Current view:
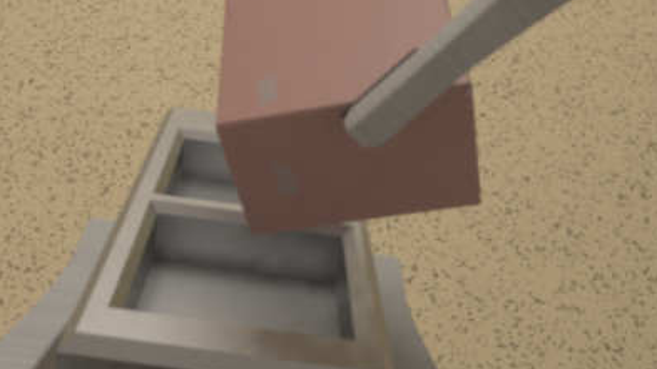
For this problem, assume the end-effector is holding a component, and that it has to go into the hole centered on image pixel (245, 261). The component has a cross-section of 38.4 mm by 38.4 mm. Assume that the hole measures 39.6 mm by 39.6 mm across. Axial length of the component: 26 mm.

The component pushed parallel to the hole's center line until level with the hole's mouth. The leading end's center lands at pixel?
(336, 258)
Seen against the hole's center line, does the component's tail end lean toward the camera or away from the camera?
Toward
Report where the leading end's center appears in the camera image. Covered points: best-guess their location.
(355, 146)
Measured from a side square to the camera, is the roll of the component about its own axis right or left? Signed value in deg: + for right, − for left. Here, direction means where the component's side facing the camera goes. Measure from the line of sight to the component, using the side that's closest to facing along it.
-3
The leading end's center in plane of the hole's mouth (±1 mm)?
No
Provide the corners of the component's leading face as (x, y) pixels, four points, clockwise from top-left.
(257, 99), (442, 68), (478, 204), (254, 235)
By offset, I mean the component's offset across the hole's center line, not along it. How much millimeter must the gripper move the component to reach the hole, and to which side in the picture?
17.0 mm to the left
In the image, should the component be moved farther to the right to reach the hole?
No
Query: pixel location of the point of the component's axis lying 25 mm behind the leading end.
(333, 36)
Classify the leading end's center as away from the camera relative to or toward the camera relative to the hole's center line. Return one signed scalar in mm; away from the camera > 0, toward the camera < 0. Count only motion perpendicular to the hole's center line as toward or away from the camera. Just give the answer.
7.0
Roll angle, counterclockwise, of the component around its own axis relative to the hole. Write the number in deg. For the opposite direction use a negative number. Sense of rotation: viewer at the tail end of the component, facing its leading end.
0
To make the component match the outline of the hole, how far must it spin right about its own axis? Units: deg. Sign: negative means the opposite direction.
0
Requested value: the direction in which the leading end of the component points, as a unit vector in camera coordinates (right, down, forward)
[0.24, 0.75, 0.62]
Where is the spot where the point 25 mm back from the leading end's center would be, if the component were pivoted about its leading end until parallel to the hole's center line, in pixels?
(377, 13)
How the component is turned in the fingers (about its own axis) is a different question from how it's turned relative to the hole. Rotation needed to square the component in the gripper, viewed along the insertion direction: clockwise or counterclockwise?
Counterclockwise
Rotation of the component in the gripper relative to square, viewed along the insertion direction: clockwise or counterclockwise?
Clockwise
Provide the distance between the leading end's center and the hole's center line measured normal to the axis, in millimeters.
18.4 mm
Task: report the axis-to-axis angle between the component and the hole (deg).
28°
